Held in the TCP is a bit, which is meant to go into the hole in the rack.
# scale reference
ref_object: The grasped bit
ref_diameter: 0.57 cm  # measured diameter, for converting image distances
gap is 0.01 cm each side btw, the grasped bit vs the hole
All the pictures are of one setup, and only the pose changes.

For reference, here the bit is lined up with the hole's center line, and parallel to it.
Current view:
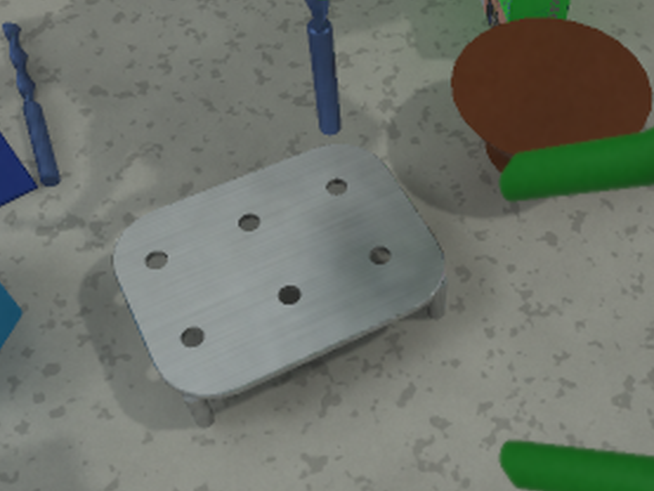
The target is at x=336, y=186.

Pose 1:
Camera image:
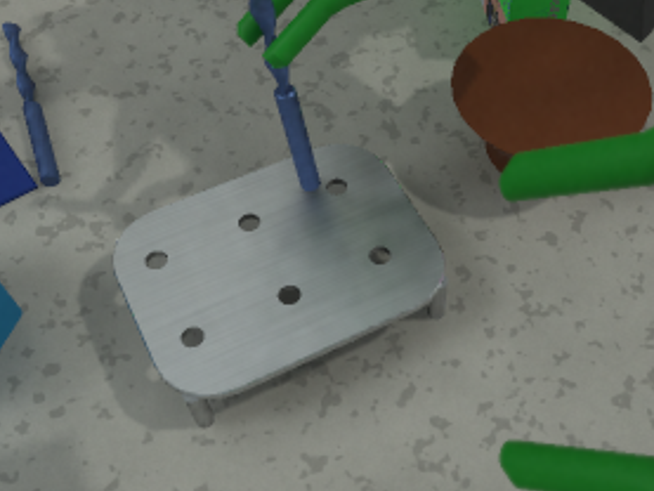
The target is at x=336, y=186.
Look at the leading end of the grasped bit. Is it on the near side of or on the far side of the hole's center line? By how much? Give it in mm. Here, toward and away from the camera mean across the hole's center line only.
1.2 mm to the far side
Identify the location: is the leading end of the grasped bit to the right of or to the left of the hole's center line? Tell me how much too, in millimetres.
7.1 mm left
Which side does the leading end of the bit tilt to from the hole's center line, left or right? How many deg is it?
5 deg right
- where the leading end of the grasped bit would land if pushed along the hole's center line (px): x=311, y=186
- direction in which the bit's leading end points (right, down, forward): [0.09, 0.59, 0.80]

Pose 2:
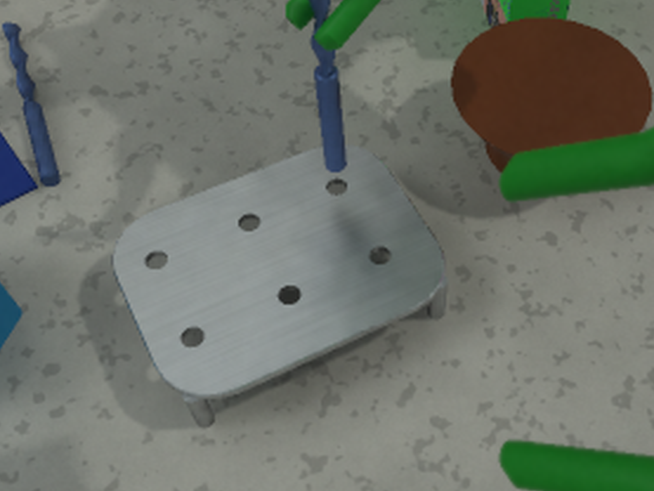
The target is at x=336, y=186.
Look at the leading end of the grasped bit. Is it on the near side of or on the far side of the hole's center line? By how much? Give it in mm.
4.0 mm to the near side
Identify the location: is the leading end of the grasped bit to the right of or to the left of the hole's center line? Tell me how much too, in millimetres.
0.4 mm right
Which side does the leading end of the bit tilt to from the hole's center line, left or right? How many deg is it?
0 deg
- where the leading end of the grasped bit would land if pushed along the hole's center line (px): x=339, y=198
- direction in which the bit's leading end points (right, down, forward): [-0.03, 0.50, 0.86]

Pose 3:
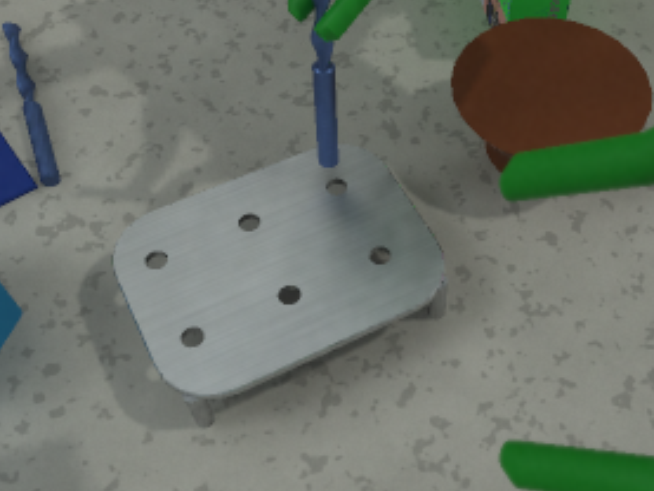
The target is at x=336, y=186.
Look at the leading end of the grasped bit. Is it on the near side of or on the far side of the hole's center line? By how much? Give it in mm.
5.7 mm to the far side
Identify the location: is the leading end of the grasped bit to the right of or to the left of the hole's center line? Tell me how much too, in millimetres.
1.5 mm left
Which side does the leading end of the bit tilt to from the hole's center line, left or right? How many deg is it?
3 deg left
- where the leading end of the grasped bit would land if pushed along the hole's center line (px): x=329, y=171
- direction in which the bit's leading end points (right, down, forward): [-0.06, 0.57, 0.82]

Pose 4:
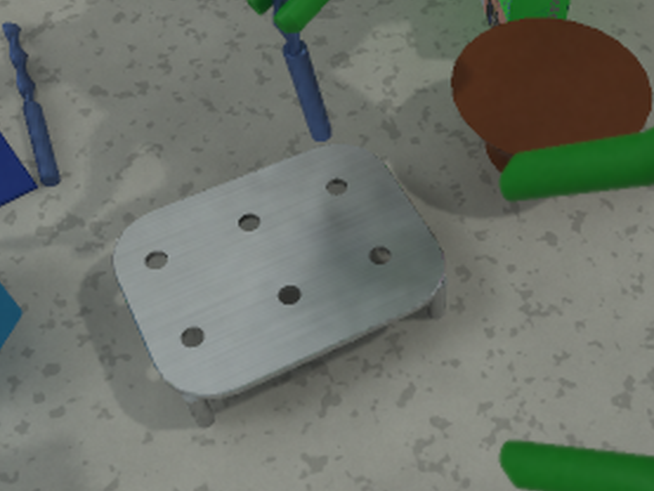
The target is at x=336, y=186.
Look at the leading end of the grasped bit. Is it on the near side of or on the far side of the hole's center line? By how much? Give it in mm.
1.9 mm to the far side
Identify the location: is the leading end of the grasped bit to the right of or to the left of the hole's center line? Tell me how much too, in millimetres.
2.4 mm left
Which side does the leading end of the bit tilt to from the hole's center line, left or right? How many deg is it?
7 deg right
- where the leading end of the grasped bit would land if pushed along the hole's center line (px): x=327, y=182
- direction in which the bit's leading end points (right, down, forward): [0.07, 0.39, 0.92]

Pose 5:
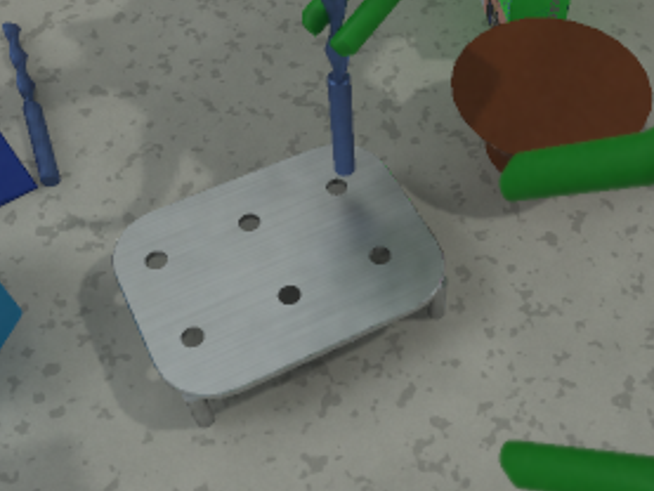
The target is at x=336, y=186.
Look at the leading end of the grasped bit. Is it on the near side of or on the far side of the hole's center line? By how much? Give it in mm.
1.5 mm to the near side
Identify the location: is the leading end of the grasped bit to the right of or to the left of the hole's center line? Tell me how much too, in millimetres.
2.7 mm right
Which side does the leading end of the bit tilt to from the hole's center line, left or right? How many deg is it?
1 deg left
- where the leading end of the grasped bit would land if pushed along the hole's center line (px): x=346, y=190
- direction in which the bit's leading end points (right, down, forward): [-0.04, 0.52, 0.85]

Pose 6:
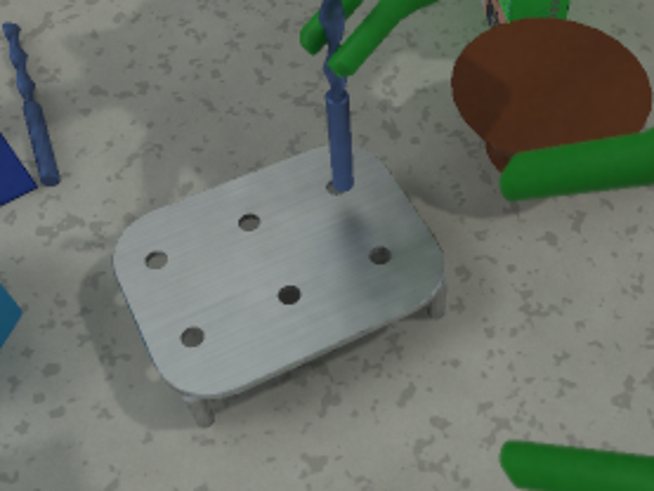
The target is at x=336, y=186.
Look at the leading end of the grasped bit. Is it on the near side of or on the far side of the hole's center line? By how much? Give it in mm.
6.4 mm to the near side
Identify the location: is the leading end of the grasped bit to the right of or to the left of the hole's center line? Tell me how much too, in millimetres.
1.8 mm right
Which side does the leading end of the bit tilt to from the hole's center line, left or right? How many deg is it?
1 deg left
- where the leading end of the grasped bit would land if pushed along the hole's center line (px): x=345, y=204
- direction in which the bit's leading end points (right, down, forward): [-0.04, 0.50, 0.86]

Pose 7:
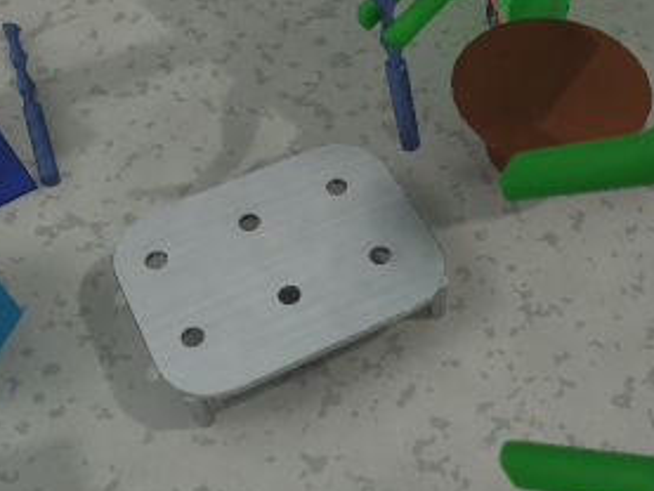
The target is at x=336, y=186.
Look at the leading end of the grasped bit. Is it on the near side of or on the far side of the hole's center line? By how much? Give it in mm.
14.1 mm to the far side
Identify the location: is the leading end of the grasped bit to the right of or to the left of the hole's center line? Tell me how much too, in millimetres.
21.8 mm right
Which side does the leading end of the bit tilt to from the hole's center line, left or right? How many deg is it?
8 deg right
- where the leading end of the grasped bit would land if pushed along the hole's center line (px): x=411, y=146
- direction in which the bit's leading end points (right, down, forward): [0.10, 0.45, 0.89]
